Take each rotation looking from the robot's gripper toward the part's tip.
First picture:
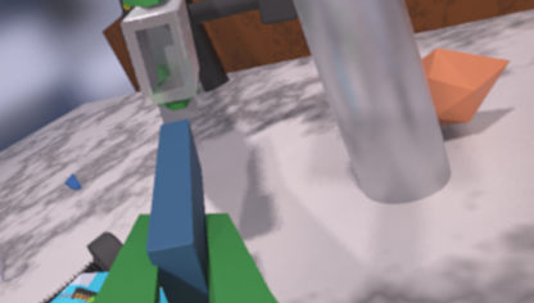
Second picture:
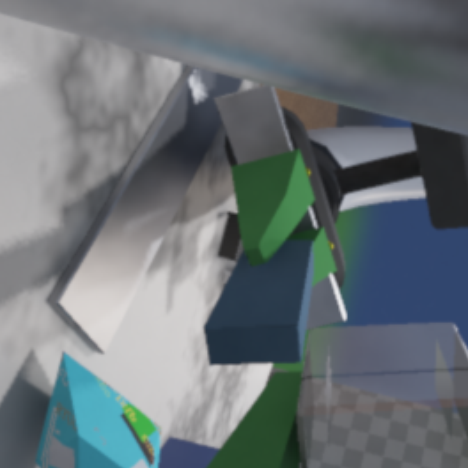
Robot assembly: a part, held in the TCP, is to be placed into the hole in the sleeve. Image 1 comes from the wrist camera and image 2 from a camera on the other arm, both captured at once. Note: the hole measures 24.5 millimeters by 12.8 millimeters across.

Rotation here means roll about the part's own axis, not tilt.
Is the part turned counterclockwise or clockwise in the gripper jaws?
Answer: counterclockwise
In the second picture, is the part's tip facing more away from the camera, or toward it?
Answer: toward
